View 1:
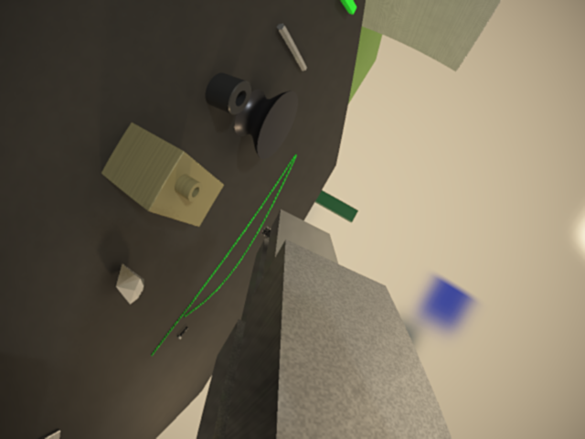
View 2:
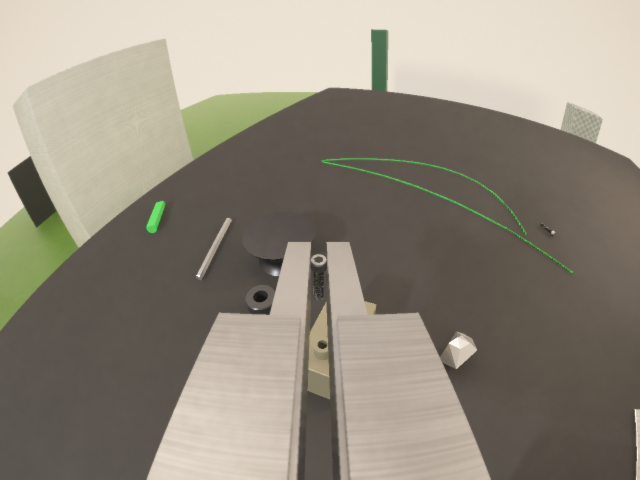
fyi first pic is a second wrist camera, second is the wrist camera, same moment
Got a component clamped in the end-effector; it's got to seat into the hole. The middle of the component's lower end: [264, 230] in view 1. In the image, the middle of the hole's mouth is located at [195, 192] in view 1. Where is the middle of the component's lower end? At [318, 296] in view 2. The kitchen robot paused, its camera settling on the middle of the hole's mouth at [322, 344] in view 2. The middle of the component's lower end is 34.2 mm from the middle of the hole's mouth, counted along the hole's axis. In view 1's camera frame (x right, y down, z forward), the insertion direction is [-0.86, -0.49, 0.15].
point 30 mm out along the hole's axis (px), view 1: [252, 227]
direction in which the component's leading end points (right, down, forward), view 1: [-0.83, -0.54, 0.13]
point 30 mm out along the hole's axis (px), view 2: [319, 309]
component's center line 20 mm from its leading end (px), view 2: [318, 262]
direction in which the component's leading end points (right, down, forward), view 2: [0.00, 0.75, 0.66]
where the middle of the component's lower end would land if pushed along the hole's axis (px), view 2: [322, 338]
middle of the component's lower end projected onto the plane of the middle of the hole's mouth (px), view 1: [200, 191]
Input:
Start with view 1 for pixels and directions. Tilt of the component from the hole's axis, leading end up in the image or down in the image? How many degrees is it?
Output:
Unclear from this view: probably between 20° up and 10° down. I'd look again from closer, or from another side.
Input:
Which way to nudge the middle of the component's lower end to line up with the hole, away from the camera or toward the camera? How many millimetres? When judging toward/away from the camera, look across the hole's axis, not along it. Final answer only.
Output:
toward, 3 mm
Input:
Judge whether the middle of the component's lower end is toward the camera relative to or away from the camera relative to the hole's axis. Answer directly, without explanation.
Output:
away
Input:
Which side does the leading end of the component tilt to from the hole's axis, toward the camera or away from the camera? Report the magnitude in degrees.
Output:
Hard to tell from this view: somewhere between 25° toward and 5° away. I'd look again from closer, or from another side.
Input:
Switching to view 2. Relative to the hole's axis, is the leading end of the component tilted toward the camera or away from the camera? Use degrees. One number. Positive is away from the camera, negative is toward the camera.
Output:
0
